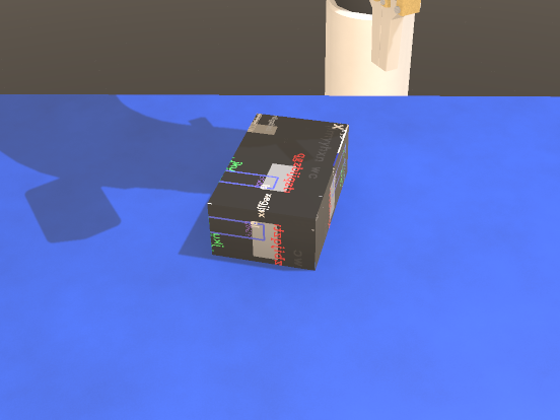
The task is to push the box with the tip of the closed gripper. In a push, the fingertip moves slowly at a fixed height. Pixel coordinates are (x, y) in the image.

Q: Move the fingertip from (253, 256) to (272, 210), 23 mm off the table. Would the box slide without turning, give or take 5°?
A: Yes.
